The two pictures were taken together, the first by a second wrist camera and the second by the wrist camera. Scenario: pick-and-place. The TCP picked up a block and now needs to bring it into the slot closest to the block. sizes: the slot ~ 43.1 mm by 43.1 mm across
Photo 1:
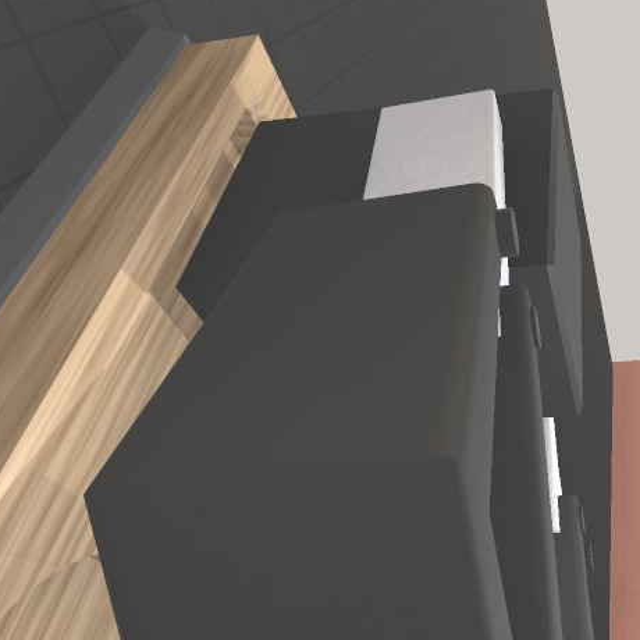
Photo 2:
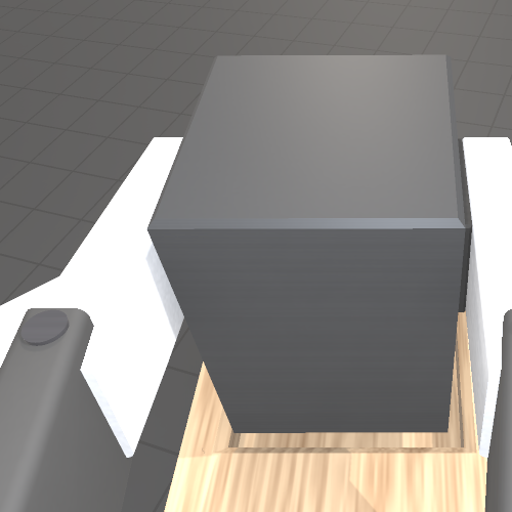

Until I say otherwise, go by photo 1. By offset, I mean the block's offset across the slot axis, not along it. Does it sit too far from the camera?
No.
